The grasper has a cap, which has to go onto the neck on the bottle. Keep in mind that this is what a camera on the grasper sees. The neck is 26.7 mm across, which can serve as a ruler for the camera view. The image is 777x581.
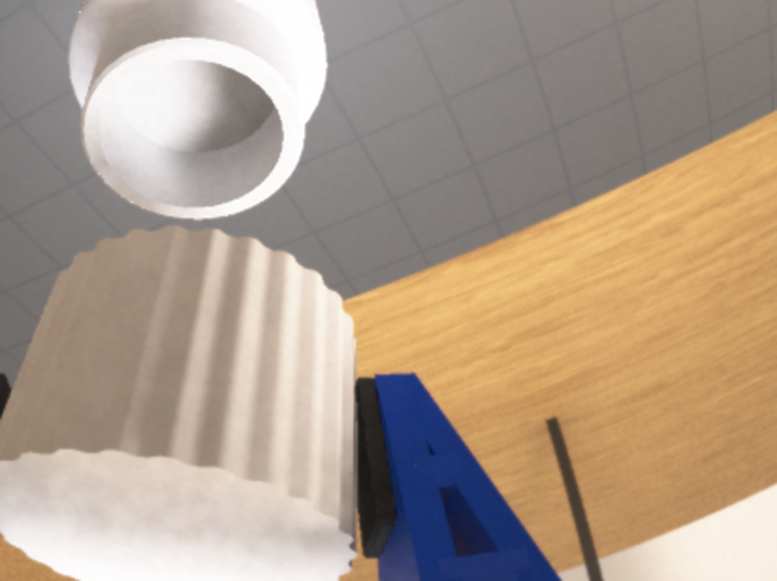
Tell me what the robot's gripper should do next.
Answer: Swing the cap's rear end 7° right and 3° away from the camera, pivoting on its leading end. Move the cap 2.1 mm left and 12.0 mm toward the camera. Then guide it straight on.
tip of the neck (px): (191, 139)
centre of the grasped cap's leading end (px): (199, 343)
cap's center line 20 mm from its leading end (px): (168, 506)
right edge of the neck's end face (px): (298, 145)
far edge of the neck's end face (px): (187, 218)
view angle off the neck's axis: 37°
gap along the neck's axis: 20.5 mm
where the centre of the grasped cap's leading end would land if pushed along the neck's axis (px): (204, 214)
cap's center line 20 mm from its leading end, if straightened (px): (193, 513)
